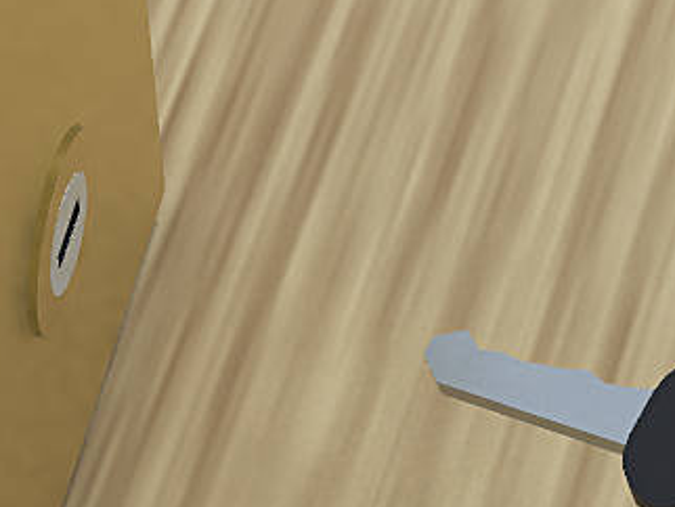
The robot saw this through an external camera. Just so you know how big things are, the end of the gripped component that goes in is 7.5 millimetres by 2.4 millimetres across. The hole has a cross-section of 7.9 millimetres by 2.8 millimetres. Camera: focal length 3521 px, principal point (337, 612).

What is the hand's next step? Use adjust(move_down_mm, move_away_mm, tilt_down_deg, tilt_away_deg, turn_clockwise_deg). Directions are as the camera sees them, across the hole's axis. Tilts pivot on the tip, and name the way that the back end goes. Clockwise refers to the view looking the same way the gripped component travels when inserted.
adjust(-4.6, 2.9, -6, 19, 3)

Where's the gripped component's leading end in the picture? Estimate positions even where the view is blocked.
(431, 351)

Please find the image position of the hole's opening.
(68, 233)

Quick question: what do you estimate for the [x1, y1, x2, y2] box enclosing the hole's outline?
[57, 196, 79, 271]

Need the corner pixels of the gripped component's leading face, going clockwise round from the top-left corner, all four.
(433, 336), (438, 348), (428, 365), (423, 353)

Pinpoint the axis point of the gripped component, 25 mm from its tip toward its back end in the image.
(642, 421)

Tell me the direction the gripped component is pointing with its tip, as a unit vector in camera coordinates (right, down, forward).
[-0.85, -0.32, 0.43]

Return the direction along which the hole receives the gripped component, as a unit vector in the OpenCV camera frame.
[-0.97, -0.21, 0.12]

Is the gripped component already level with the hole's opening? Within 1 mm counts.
No

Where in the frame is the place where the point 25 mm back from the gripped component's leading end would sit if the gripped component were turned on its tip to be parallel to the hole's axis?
(666, 398)

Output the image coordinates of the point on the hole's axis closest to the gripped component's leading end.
(442, 308)

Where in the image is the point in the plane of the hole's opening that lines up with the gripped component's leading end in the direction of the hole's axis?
(54, 275)

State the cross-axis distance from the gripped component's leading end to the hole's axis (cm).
0.5 cm
